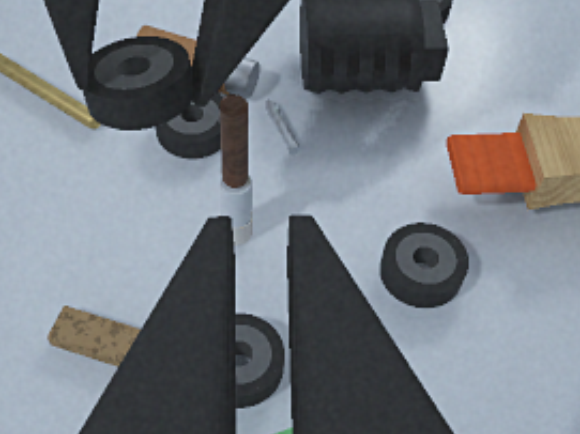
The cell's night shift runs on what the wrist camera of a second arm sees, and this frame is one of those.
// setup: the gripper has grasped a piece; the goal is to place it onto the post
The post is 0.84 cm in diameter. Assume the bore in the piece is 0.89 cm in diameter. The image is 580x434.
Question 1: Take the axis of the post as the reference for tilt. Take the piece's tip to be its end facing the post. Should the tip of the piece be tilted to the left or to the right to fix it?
The tip should be tilted to the left.

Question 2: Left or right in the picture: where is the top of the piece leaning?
Left

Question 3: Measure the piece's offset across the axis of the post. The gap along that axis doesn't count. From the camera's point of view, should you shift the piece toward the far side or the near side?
The far side

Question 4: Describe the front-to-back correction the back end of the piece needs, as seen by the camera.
Leaning toward the camera

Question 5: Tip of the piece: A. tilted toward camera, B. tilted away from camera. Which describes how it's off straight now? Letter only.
A

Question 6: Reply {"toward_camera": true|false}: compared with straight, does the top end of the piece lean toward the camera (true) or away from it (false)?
{"toward_camera": false}

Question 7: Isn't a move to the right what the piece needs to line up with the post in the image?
Yes
